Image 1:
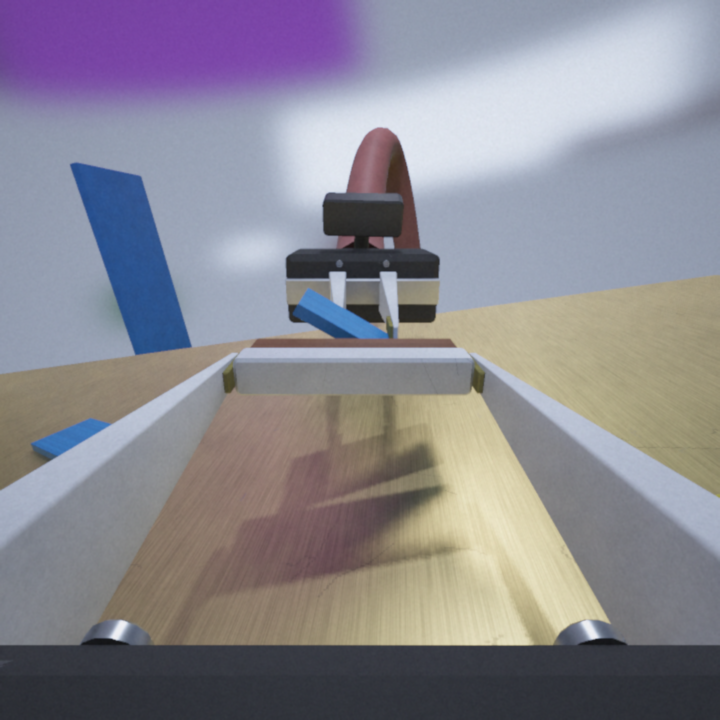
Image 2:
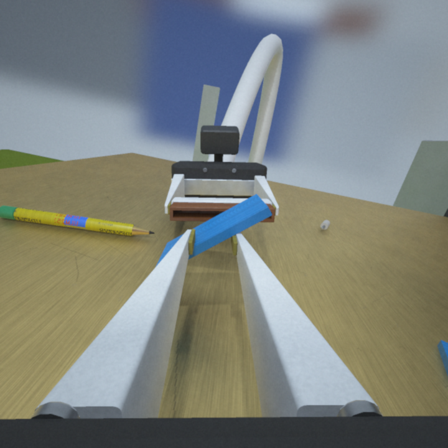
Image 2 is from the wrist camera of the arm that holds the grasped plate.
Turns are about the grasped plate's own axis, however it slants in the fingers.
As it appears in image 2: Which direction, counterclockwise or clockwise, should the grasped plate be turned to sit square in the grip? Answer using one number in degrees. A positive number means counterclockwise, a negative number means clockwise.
-31
